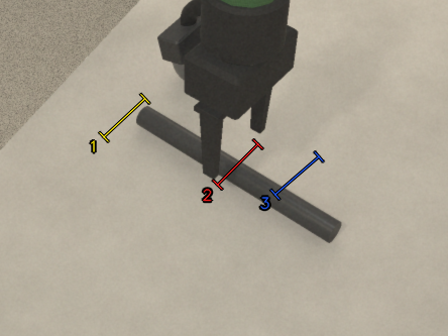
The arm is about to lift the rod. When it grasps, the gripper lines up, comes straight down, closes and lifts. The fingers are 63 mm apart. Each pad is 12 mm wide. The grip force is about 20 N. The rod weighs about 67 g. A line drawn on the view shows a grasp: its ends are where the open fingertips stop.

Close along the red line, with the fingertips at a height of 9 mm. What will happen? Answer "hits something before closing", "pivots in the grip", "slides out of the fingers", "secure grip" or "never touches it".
secure grip
